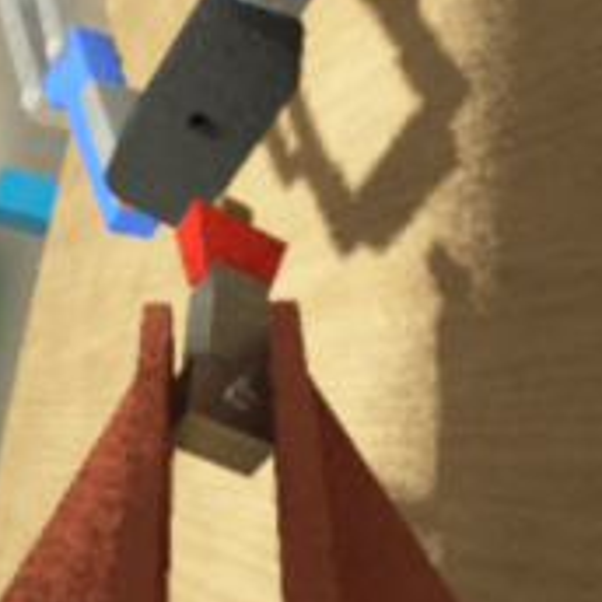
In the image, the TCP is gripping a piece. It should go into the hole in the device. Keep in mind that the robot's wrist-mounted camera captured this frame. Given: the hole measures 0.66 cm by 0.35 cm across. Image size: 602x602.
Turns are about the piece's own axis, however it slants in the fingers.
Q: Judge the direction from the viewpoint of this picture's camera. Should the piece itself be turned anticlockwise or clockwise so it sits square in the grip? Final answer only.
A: anticlockwise

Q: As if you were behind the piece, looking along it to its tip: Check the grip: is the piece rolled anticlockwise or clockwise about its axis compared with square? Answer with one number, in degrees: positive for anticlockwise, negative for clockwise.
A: -31

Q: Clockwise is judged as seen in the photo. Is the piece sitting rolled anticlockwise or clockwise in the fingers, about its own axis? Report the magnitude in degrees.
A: clockwise, 31°
